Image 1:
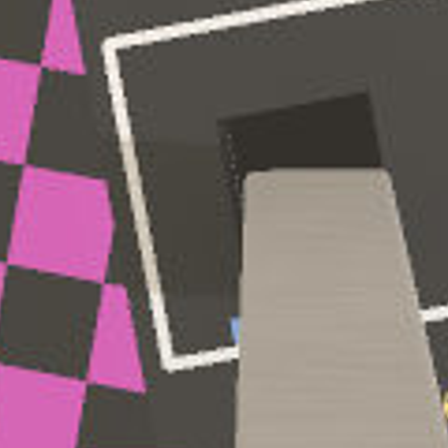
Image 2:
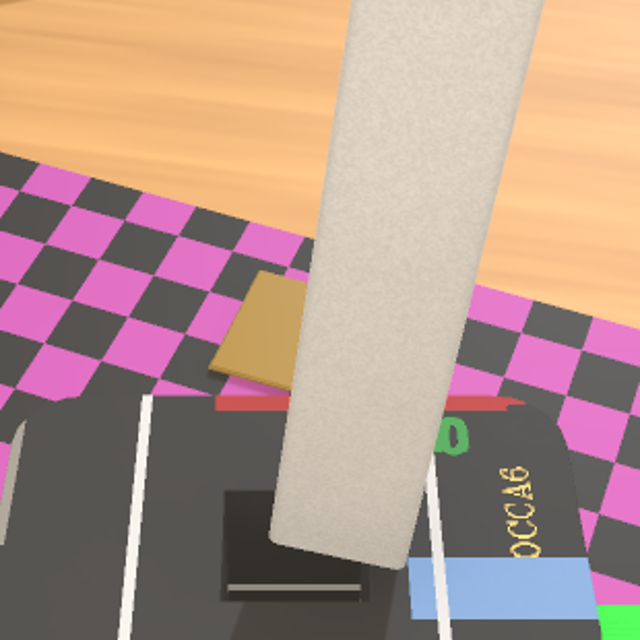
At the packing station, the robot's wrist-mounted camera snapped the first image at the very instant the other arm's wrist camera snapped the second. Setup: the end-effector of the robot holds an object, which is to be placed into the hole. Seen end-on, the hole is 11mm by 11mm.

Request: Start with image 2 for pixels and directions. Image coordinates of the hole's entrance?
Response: (294, 544)
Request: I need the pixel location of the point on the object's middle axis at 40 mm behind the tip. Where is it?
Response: (441, 31)
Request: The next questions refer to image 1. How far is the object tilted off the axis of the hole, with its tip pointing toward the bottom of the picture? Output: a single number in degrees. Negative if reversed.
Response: -6
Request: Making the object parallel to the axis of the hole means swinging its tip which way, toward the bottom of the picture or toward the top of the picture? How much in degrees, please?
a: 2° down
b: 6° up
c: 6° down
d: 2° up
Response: c
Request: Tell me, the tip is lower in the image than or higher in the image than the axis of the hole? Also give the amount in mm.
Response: lower, 3.7 mm
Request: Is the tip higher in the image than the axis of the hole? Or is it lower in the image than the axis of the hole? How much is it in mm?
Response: lower, 3.7 mm
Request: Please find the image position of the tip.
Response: (318, 242)
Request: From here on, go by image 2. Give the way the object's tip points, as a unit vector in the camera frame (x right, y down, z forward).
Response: [-0.11, 0.74, 0.66]
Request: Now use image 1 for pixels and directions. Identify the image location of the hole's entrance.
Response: (306, 182)
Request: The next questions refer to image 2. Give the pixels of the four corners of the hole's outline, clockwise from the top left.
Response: (224, 490), (364, 490), (370, 601), (219, 601)
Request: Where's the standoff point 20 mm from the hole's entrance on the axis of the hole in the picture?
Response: (295, 348)
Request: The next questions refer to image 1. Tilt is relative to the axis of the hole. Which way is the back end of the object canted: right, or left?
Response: It's canted right.
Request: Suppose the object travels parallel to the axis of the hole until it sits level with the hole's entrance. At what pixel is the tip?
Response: (318, 235)
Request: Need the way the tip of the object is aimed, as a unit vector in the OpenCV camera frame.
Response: [-0.03, -0.08, 1.00]
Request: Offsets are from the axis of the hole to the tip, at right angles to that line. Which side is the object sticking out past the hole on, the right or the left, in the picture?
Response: right
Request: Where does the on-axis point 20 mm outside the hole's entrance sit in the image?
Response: (302, 210)
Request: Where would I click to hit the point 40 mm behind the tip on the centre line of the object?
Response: (332, 401)
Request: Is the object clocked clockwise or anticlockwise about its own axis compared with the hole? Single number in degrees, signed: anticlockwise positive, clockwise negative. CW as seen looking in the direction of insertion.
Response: -11
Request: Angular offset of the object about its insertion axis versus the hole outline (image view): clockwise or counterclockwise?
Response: clockwise
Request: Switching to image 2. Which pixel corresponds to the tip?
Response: (346, 506)
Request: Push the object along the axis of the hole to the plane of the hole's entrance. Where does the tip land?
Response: (345, 543)
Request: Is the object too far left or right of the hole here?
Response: right
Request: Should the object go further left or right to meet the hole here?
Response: left
